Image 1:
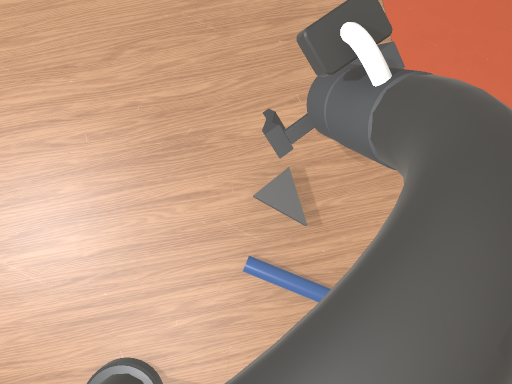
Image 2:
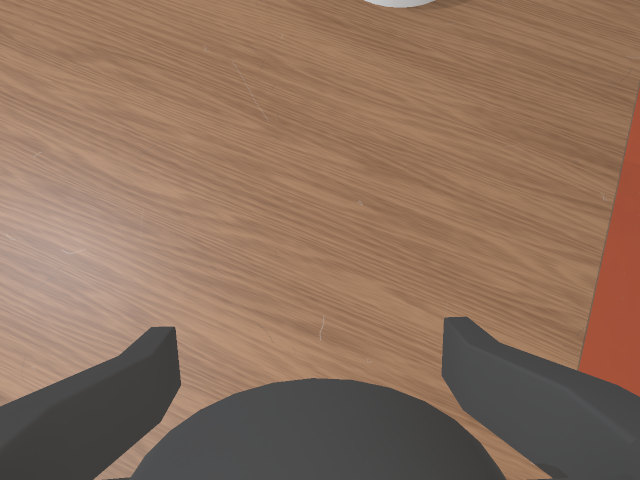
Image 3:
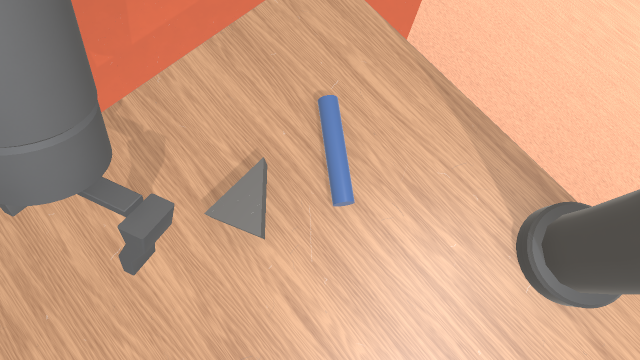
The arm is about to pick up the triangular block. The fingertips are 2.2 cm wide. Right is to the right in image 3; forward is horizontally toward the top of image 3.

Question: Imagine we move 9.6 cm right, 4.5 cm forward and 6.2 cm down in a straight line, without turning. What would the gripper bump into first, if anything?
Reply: The triangular block
